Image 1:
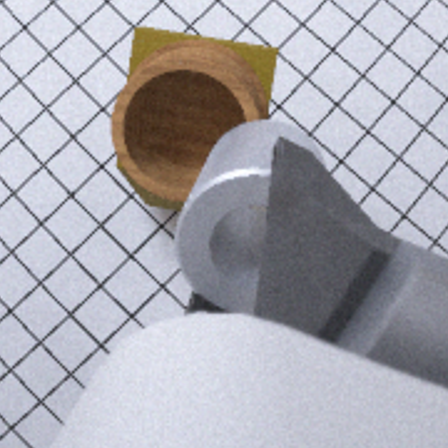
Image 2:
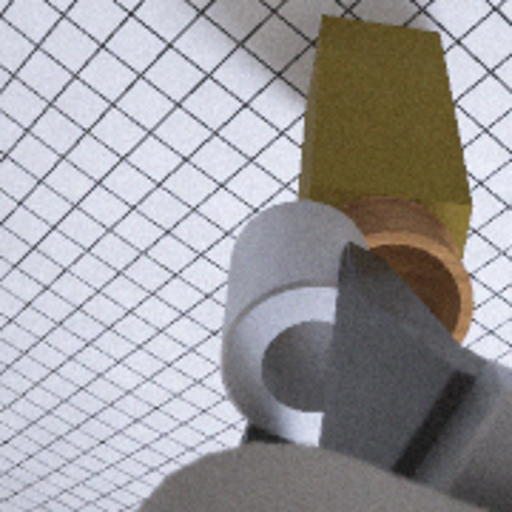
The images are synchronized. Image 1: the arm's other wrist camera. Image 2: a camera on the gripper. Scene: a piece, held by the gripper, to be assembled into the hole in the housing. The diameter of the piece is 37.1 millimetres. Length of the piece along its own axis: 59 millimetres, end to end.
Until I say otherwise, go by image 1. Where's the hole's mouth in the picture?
(184, 131)
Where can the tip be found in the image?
(265, 179)
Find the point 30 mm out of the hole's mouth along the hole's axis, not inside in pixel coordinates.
(171, 156)
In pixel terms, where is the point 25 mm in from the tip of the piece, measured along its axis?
(262, 203)
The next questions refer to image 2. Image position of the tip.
(300, 267)
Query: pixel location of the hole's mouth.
(391, 310)
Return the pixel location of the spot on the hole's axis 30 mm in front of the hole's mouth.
(406, 354)
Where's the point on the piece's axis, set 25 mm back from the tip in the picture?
(305, 303)
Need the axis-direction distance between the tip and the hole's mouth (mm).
3.2
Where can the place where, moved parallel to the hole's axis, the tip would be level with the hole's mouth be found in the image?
(300, 263)
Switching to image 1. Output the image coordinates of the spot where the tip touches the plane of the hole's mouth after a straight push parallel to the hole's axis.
(265, 176)
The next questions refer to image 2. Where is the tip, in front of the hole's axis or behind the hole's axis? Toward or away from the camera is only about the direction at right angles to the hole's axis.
In front
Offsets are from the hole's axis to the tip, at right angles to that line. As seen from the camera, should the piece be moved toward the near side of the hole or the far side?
far
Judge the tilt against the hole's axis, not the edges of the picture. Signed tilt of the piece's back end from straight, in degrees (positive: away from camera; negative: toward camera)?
+2°
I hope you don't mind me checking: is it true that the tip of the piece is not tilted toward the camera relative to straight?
No
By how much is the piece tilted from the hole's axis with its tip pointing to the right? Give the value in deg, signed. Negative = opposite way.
-1
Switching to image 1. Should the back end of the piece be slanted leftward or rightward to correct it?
It should be slanted rightward.
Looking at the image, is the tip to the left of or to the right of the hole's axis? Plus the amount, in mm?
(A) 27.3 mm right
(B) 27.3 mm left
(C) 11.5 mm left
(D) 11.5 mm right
A
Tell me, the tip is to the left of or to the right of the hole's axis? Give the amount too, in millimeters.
27.3 mm right
